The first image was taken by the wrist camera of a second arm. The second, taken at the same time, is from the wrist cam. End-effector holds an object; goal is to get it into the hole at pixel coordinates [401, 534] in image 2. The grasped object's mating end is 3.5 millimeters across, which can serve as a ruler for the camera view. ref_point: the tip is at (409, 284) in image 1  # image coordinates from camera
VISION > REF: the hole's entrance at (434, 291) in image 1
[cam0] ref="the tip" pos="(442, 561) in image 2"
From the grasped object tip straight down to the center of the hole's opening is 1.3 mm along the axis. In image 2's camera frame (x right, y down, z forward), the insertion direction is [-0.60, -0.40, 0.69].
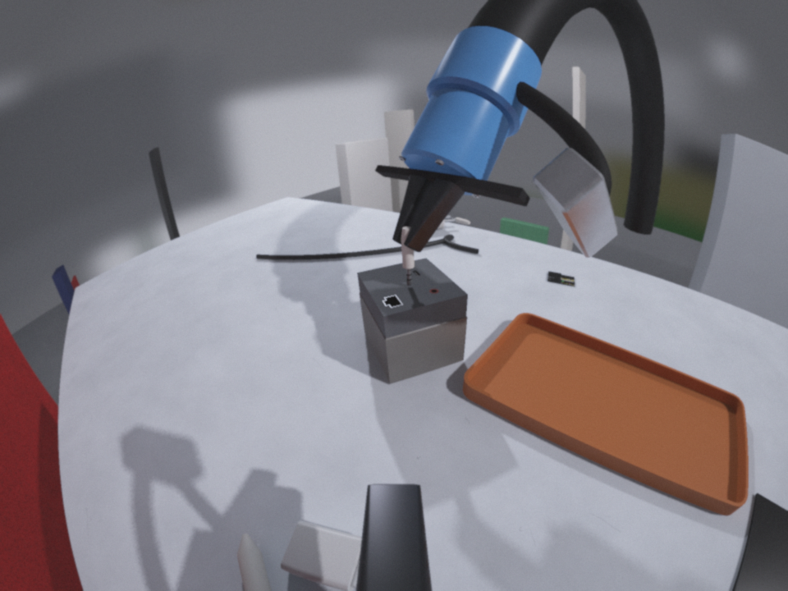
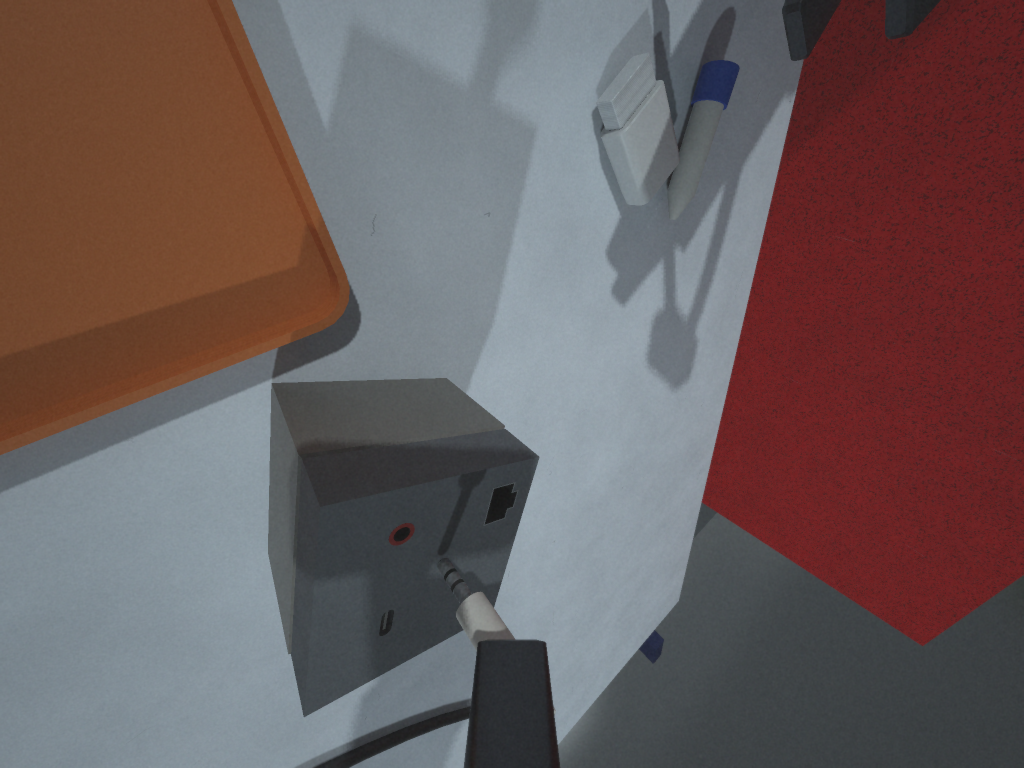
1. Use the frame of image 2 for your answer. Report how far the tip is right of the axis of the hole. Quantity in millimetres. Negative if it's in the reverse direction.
4.5

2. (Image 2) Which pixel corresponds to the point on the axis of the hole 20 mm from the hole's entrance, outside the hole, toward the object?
(442, 604)

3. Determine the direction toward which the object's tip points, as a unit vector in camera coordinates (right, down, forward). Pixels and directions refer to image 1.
[0.06, 0.86, 0.51]

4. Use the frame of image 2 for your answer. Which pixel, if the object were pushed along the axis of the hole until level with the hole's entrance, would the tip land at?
(439, 558)

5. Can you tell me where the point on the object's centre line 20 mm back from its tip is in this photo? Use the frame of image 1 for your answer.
(408, 257)

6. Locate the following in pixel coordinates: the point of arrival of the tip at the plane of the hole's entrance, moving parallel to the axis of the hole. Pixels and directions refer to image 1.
(409, 286)

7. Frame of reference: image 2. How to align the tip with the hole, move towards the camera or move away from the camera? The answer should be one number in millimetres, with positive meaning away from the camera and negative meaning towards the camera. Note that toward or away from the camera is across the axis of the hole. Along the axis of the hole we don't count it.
-17.1

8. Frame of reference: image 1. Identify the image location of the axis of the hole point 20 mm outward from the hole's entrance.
(434, 263)

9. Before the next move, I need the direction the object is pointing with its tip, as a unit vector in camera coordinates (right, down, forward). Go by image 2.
[-0.60, -0.40, 0.69]
